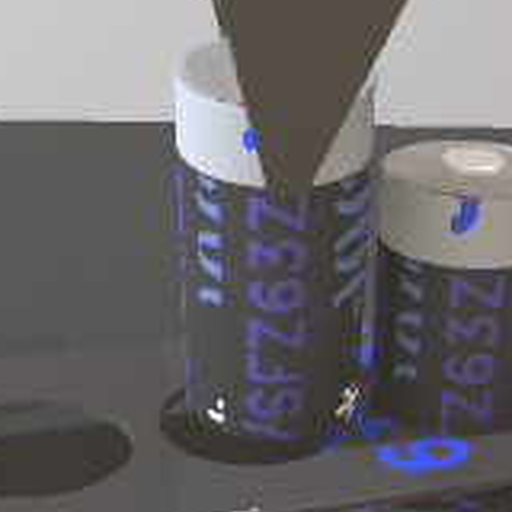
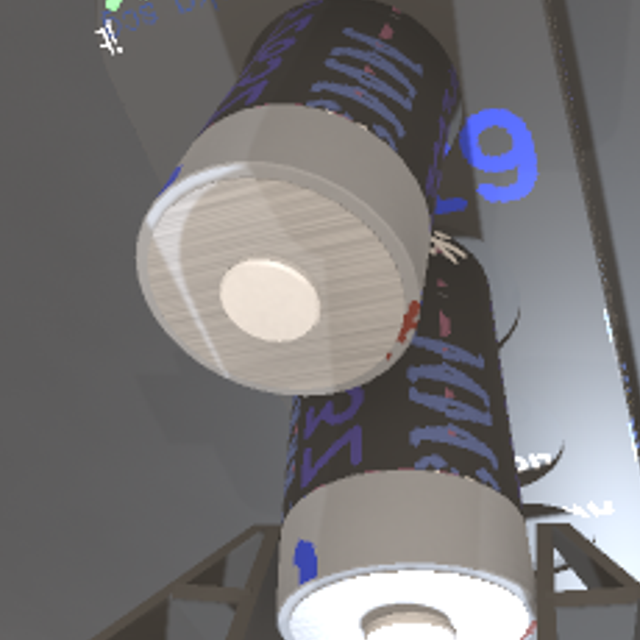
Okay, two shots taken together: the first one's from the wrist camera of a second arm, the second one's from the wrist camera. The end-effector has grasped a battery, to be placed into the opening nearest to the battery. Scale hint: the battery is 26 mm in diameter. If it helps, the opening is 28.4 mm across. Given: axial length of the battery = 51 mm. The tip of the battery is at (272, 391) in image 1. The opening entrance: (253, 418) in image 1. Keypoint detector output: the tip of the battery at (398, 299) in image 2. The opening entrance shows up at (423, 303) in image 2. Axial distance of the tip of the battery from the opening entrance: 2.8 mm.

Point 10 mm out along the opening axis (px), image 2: (416, 351)
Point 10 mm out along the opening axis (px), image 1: (253, 357)

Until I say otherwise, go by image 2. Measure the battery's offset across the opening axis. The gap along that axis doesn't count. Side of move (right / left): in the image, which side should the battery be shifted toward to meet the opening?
Right

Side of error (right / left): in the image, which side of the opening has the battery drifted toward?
Left
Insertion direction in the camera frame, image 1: [-0.04, 0.84, 0.54]
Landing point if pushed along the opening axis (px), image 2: (400, 286)
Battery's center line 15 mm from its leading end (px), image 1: (273, 305)
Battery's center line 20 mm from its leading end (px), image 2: (399, 406)

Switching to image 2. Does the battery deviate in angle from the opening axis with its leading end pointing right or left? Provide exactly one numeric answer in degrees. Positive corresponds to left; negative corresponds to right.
7

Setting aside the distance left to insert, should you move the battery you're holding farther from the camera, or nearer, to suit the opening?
Farther

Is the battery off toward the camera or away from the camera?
toward the camera
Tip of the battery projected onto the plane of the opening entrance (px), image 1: (272, 408)
